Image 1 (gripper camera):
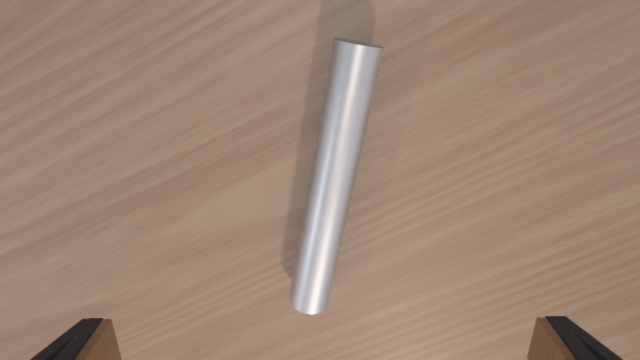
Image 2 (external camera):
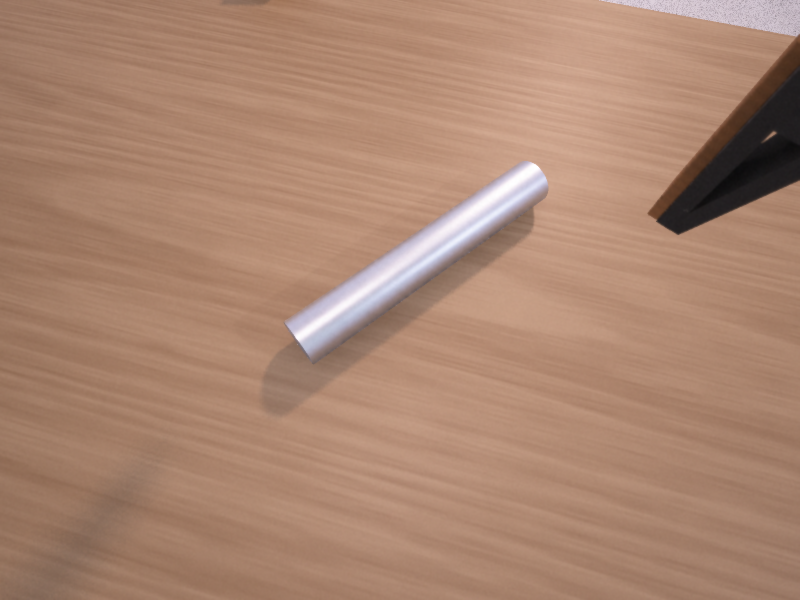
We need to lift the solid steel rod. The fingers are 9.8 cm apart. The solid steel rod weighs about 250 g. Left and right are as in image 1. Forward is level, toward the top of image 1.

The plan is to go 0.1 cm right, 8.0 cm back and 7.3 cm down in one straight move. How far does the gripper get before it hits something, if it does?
All the way
